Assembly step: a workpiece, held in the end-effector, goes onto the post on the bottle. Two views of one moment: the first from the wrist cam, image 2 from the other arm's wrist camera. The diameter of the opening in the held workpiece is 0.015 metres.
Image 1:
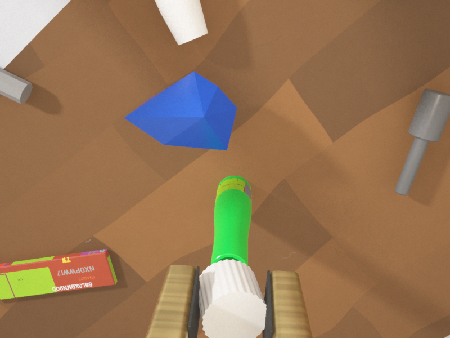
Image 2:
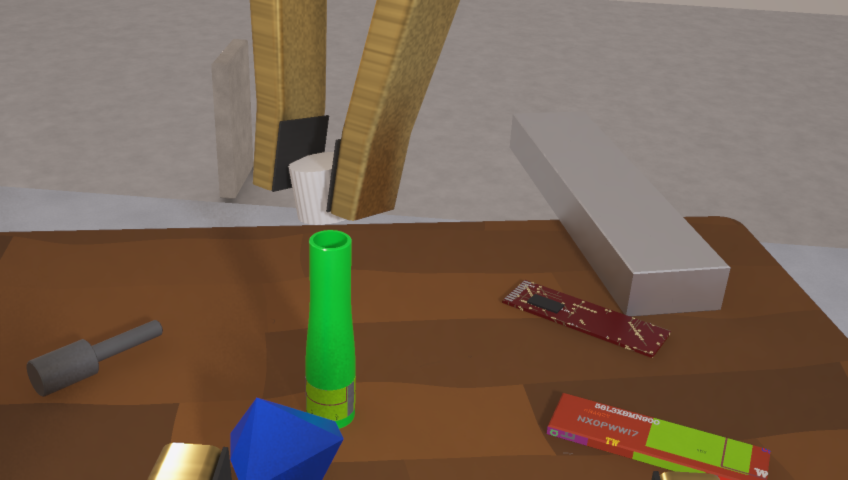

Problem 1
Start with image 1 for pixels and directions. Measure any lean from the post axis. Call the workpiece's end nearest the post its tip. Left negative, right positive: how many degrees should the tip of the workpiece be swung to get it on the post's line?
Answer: 12°

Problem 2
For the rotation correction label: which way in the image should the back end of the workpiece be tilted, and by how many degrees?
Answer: Left, 12°

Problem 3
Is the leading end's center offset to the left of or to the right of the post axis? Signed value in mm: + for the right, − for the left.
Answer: -1

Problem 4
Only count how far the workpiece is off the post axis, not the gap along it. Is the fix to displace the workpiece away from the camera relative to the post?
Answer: Yes
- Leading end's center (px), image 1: (226, 285)
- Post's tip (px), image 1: (229, 270)
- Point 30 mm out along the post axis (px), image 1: (225, 327)
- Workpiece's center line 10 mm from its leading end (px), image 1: (231, 304)
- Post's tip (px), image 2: (330, 239)
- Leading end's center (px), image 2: (329, 212)
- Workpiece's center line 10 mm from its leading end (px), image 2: (324, 183)
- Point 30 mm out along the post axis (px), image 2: (330, 155)
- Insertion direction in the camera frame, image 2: [-0.05, 0.88, 0.48]
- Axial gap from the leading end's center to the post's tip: 10 mm
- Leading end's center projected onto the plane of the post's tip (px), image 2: (329, 241)
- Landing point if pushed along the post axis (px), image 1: (227, 268)
